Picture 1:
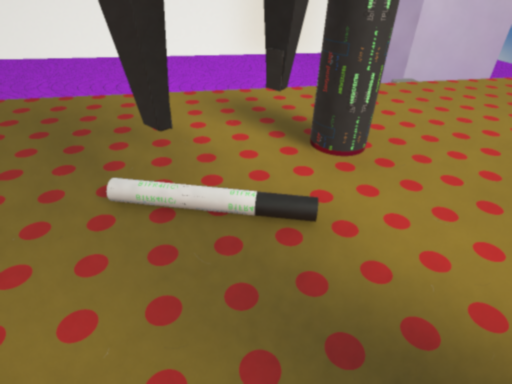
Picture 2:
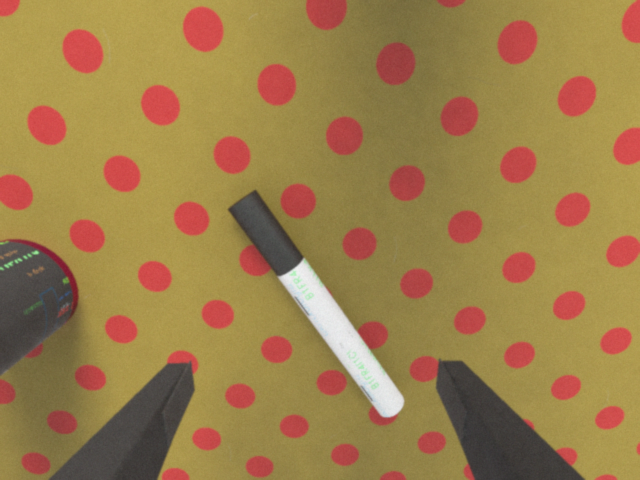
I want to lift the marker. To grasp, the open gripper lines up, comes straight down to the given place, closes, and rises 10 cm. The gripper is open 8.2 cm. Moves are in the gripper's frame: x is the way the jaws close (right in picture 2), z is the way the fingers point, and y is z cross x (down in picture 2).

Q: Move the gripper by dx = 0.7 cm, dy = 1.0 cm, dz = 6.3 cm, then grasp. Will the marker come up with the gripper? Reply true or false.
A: false
